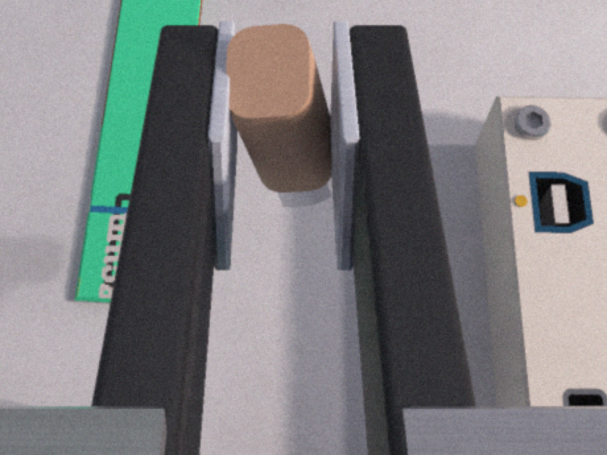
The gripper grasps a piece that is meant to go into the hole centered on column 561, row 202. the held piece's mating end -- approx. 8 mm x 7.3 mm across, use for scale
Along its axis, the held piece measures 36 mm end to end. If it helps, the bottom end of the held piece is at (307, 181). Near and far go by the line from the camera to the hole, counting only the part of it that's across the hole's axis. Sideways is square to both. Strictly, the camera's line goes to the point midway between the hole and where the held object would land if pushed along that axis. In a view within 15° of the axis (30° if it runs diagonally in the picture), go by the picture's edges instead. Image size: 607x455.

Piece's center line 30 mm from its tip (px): (275, 93)
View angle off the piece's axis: 23.0°
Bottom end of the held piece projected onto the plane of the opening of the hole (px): (305, 212)
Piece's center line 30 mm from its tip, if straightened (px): (312, 98)
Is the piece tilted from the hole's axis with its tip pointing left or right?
Right
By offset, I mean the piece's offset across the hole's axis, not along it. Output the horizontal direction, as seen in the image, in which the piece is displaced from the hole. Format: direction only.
left
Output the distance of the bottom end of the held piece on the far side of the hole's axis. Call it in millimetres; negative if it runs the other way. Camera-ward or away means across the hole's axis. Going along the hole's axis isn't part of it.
-18.8
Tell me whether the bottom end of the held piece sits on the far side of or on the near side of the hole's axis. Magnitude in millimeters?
Near side, 18.8 mm
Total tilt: 9.0°
